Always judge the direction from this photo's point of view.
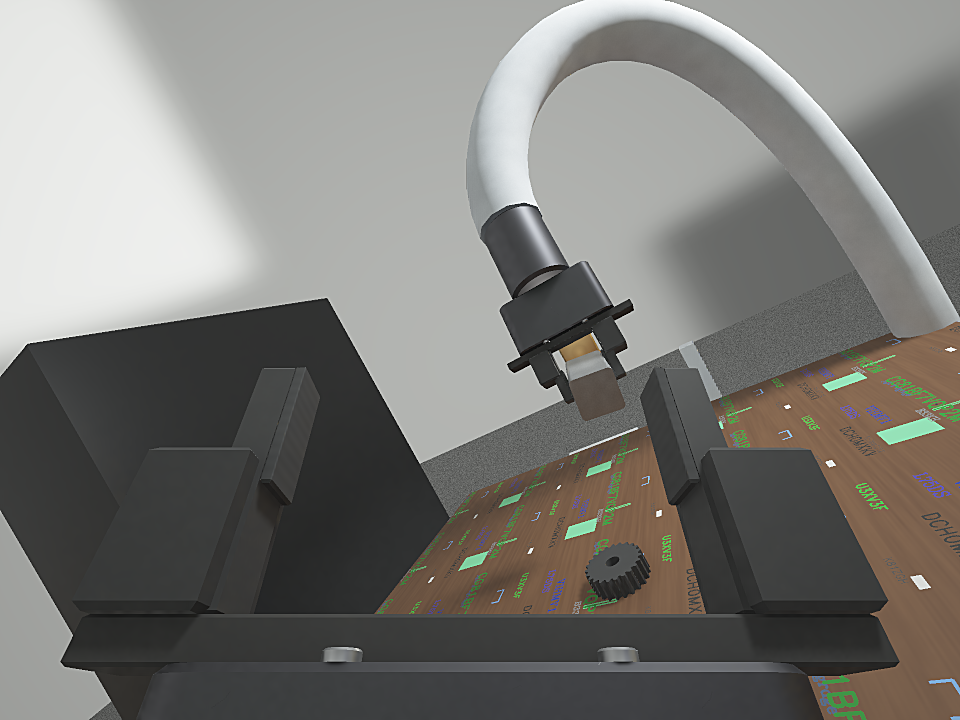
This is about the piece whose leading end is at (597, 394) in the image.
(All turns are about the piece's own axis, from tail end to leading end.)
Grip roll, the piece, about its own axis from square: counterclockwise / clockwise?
clockwise
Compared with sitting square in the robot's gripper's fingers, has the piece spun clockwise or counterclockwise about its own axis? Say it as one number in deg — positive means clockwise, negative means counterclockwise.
7.1
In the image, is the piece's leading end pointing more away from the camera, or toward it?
toward
